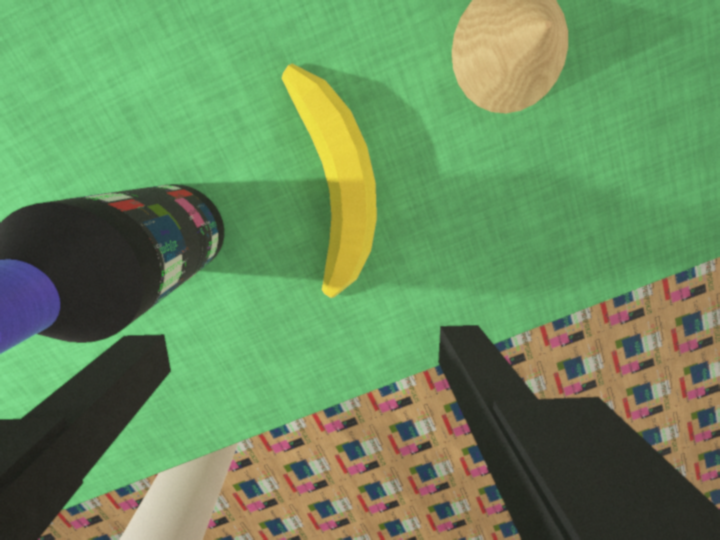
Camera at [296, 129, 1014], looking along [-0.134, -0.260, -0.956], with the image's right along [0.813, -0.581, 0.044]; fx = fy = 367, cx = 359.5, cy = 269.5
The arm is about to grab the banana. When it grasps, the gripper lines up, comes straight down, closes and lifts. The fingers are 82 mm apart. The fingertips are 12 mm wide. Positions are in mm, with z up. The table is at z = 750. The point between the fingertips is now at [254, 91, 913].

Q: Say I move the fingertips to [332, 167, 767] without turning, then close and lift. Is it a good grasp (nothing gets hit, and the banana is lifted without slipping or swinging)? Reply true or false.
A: false
